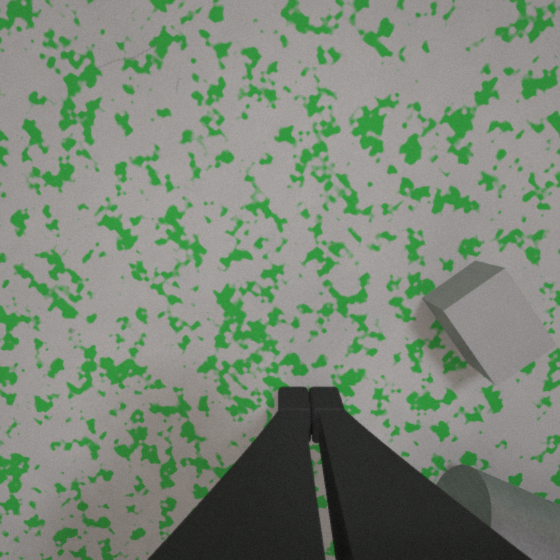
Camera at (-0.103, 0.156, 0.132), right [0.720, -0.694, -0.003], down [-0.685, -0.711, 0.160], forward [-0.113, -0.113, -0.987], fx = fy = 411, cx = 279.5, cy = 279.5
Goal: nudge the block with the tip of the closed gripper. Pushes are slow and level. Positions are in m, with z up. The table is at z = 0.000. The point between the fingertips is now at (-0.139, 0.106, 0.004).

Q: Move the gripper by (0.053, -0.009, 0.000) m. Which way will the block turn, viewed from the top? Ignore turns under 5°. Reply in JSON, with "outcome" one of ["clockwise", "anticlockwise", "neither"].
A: {"outcome": "clockwise"}
